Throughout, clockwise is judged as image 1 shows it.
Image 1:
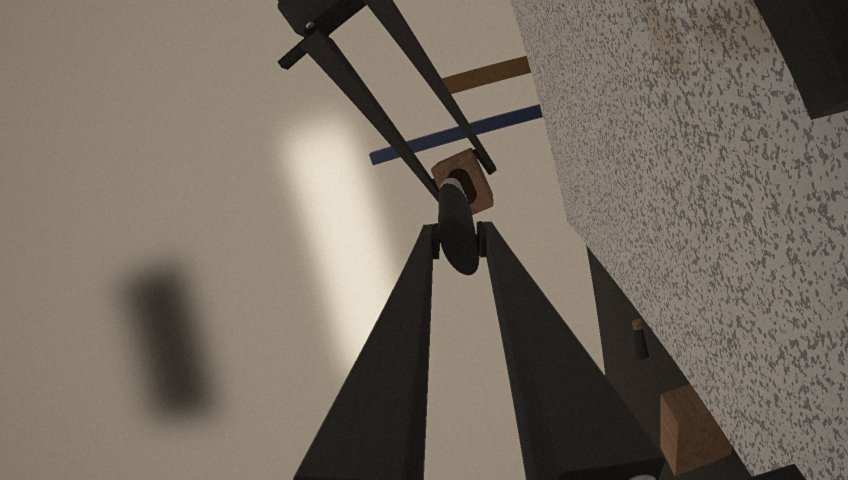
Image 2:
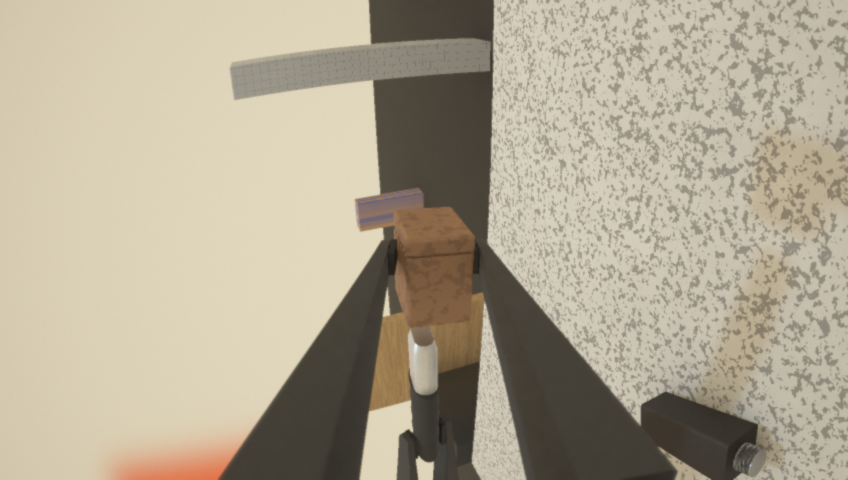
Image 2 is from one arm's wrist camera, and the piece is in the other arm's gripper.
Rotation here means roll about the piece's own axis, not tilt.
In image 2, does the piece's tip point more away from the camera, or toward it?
toward

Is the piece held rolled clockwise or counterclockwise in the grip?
counterclockwise
